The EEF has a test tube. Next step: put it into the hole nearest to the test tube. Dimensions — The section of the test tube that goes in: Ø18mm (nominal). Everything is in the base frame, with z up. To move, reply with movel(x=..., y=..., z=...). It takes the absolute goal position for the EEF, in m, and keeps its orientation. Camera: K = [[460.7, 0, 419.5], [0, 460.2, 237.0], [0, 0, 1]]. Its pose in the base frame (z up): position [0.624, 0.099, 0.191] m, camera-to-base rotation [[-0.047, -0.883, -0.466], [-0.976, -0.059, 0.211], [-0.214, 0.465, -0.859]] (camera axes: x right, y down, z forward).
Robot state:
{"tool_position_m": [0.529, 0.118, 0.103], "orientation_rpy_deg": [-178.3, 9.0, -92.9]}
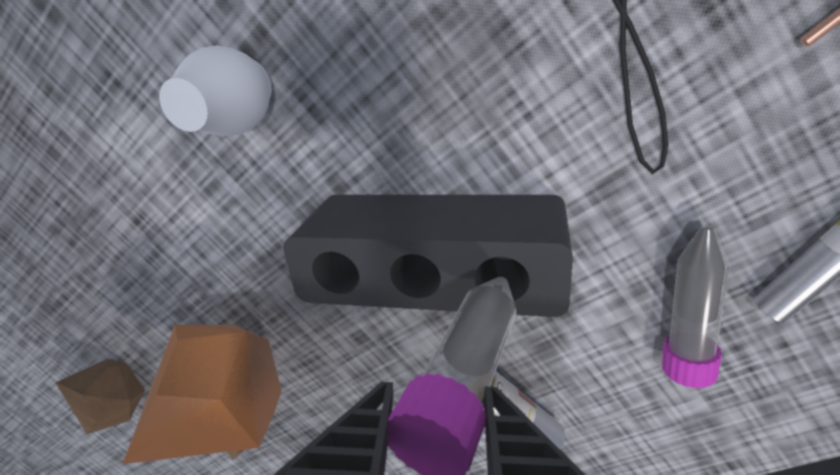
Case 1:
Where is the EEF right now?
[0.529, 0.118, 0.103]
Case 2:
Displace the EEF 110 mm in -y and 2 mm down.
movel(x=0.529, y=0.008, z=0.101)
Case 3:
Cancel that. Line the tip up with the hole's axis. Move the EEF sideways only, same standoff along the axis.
movel(x=0.528, y=0.118, z=0.103)
